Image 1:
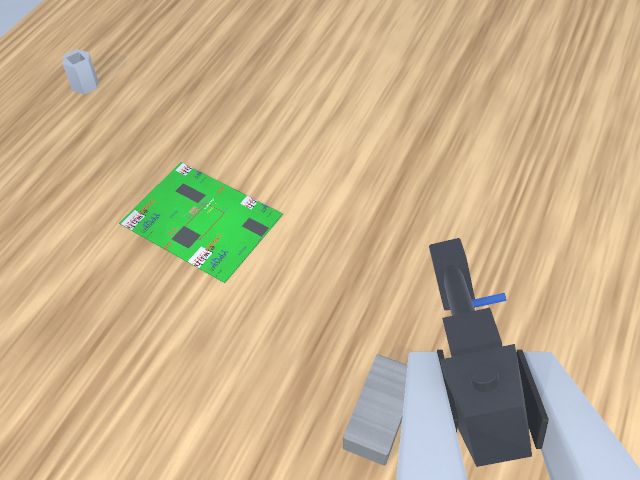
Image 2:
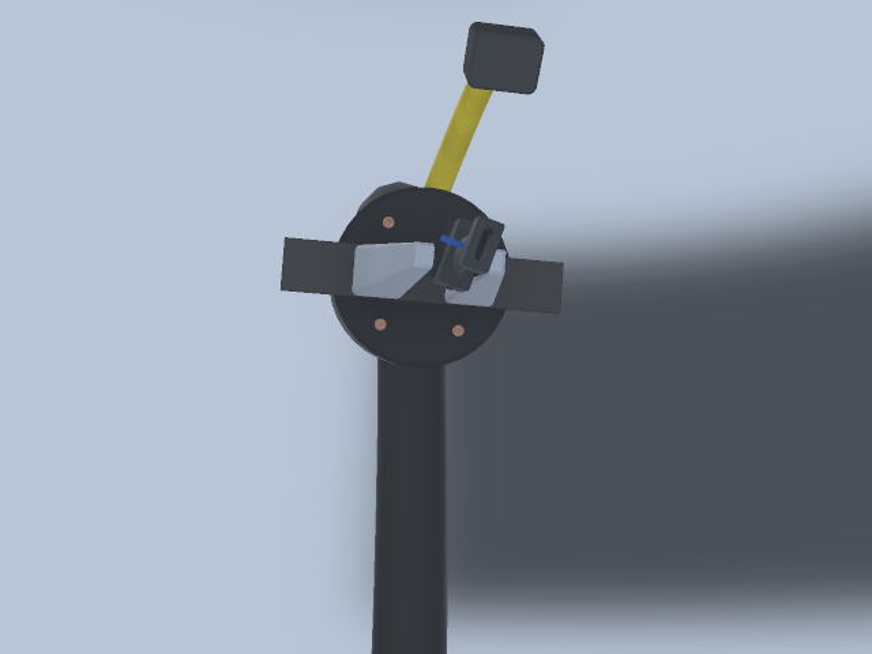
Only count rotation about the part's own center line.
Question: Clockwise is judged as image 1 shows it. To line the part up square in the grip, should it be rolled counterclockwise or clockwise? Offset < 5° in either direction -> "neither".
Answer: clockwise

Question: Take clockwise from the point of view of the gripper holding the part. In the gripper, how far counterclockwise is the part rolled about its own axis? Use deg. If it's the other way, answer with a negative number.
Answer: +16

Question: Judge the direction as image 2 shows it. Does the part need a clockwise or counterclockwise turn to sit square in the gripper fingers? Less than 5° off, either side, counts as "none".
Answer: counterclockwise
